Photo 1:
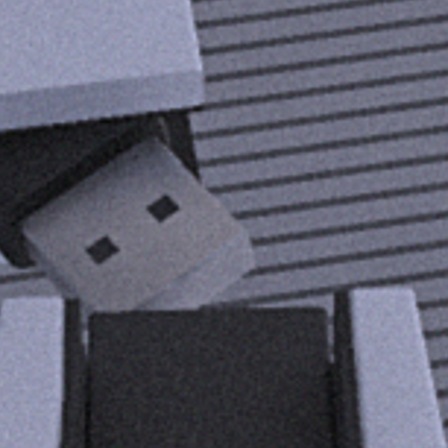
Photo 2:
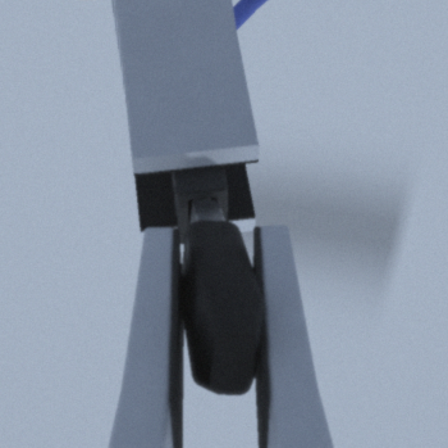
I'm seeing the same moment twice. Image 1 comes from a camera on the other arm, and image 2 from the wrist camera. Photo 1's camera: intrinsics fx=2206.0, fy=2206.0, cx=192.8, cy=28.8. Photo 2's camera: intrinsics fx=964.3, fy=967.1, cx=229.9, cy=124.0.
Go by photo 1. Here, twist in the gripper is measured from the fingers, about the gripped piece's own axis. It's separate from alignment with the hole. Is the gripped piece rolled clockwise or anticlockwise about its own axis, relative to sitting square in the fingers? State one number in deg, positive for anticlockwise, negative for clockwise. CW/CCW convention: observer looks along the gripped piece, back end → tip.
-7

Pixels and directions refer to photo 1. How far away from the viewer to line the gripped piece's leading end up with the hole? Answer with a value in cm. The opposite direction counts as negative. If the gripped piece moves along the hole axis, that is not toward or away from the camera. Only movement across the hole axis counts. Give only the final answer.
0.06

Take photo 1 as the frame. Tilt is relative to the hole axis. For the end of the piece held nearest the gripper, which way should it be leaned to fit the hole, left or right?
right

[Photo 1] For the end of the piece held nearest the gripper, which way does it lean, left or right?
left

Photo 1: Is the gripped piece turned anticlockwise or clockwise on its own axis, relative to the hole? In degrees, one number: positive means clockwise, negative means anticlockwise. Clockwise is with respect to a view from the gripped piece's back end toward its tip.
10

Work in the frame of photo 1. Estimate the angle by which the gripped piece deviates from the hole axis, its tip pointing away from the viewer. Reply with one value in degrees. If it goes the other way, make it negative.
0

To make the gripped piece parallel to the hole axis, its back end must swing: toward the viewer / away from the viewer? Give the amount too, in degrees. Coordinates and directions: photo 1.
0°
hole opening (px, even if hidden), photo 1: (208, 345)
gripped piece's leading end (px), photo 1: (184, 297)
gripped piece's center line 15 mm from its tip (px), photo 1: (68, 170)
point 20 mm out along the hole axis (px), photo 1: (202, 135)
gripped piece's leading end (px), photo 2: (202, 232)
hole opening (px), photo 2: (203, 218)
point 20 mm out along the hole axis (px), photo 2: (219, 323)
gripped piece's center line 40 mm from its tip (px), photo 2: (231, 356)
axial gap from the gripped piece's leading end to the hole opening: 0.38 cm
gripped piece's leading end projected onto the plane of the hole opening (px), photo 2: (199, 214)
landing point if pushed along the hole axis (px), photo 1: (185, 340)

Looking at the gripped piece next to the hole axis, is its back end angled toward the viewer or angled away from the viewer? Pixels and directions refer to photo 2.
toward
